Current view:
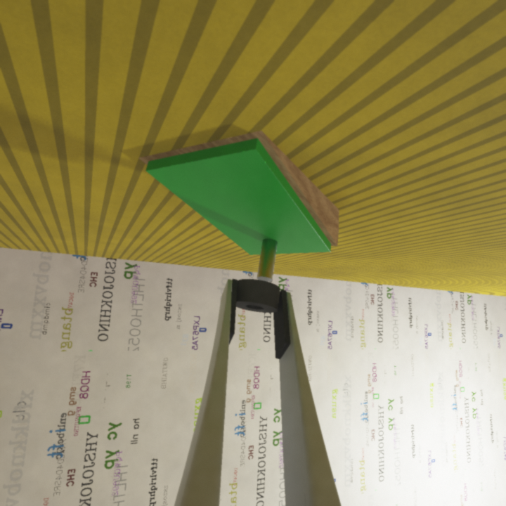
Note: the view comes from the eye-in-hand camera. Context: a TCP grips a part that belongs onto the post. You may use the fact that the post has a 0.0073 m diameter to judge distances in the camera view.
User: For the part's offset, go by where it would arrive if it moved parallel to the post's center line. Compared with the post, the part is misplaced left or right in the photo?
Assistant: Left
